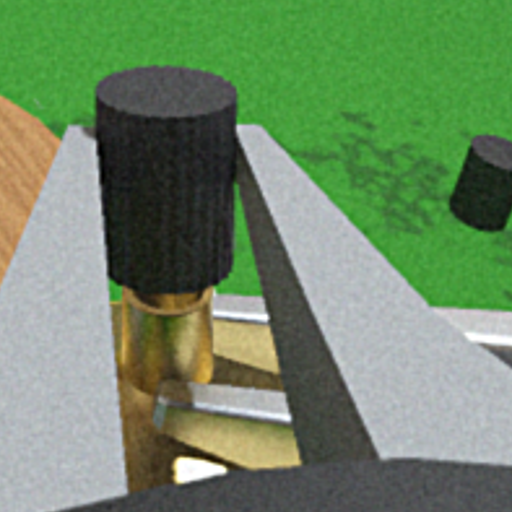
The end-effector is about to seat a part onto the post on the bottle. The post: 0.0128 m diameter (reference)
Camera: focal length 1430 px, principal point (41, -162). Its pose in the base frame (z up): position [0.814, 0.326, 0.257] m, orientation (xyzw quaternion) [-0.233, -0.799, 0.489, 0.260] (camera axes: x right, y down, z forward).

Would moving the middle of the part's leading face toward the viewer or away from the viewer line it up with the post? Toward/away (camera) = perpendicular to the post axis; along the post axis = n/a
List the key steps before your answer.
Leading end at (164, 260), post at (167, 285)
Gap along the axis ≈ 9.5 mm
Pushed straight on, it lands at (164, 318)
Its miss has a component of 33.0 px toward the viewer
Scale that way ≈ 4.73 px/mm
Offset = 33.0 / 4.73 = 7.0 mm
So: away

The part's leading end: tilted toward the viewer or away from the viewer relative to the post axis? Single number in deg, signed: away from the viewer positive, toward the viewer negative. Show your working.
If it were straight, the part would be seen about 53° from end-on
It's seen about 62° from end-on
Its tail end leans 62 - 53 = 9° away from the viewer, so its leading end points toward the viewer
So: -9

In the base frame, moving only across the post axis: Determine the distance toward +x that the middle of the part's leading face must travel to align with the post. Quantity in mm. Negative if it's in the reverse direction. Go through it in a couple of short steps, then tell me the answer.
Move to the right ≈ 0.5 mm, along [-0.70, 0.68, 0.22]
Move away from the viewer ≈ 7.0 mm, along [-0.70, -0.71, -0.03]
x: 0.5 × -0.7 + 7.0 × -0.7 = -5.2 mm
So: -5.2

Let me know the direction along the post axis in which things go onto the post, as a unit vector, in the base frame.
[-0.14, 0.17, -0.98]

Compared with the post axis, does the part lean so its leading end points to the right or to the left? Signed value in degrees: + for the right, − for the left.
0

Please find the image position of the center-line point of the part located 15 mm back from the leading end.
(165, 154)

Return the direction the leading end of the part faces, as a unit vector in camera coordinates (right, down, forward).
[0.01, 0.98, 0.19]

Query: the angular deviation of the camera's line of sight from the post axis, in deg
52
